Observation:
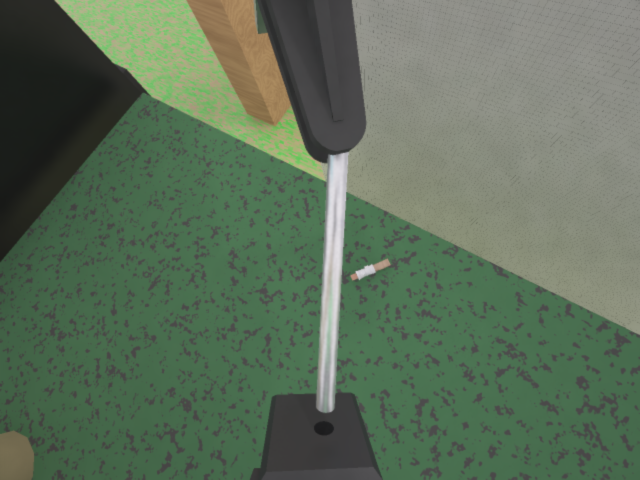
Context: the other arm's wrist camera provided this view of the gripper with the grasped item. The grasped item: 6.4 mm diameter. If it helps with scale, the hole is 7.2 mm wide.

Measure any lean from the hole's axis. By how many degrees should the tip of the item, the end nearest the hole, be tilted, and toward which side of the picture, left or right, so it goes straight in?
2.4° to the right

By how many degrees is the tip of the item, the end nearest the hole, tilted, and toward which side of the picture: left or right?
2.4° to the left

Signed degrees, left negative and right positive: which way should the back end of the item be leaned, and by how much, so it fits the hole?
-2.4°

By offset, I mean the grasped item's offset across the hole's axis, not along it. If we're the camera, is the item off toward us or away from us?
toward us
